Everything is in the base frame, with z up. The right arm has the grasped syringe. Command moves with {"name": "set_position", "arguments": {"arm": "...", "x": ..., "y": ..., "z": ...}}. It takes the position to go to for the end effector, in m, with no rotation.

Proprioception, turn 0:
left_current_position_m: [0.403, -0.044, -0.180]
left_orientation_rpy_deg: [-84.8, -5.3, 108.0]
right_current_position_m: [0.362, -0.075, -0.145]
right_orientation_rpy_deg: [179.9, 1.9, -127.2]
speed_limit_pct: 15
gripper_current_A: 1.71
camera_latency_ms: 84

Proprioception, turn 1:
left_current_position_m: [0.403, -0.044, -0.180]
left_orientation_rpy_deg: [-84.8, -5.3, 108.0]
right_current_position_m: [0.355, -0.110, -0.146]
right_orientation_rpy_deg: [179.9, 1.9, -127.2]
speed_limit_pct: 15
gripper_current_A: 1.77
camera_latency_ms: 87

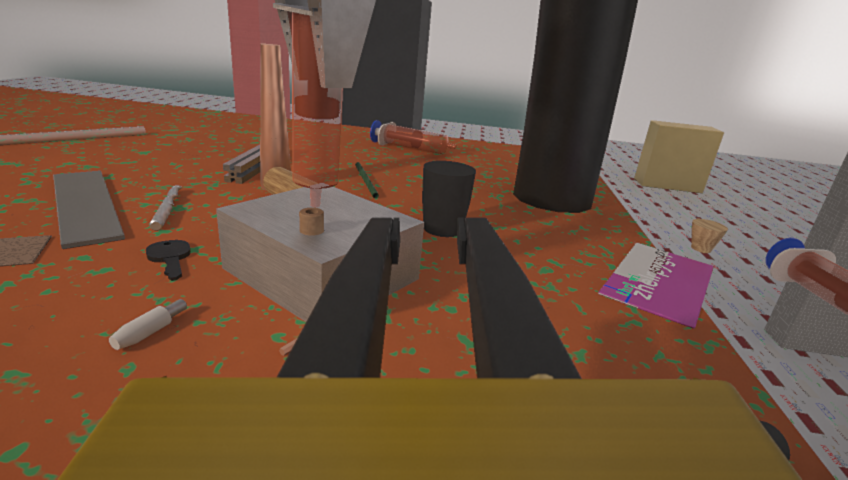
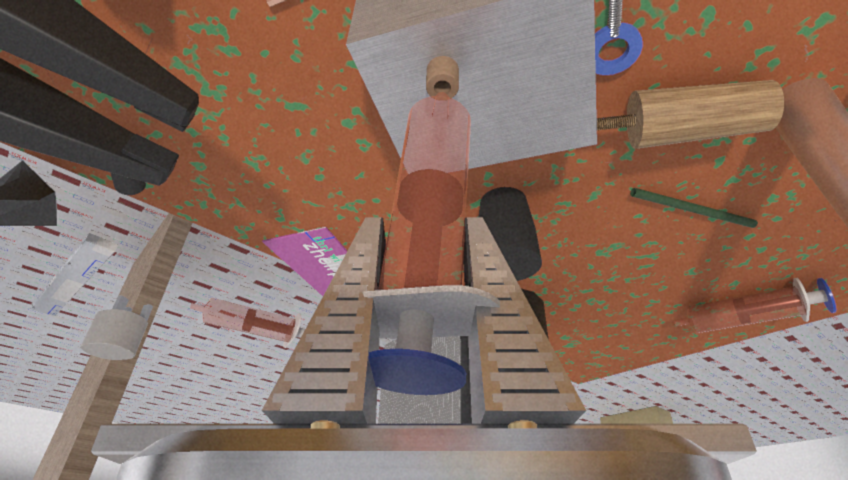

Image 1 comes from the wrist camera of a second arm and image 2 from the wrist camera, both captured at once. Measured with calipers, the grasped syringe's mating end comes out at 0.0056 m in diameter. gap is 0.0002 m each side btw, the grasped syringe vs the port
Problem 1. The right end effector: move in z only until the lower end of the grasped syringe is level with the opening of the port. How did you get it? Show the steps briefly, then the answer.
Now at [0.355, -0.110, -0.146]
Move by [0.000, 0.000, -0.003]
x: 0.355 + 0.000 = 0.355
y: -0.110 + 0.000 = -0.110
z: -0.146 - 0.003 = -0.149
=> {"name": "set_position", "arguments": {"arm": "right", "x": 0.355, "y": -0.110, "z": -0.149}}

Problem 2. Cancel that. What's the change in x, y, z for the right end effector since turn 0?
[-0.007, -0.035, -0.001]

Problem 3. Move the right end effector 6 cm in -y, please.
{"name": "set_position", "arguments": {"arm": "right", "x": 0.355, "y": -0.170, "z": -0.146}}
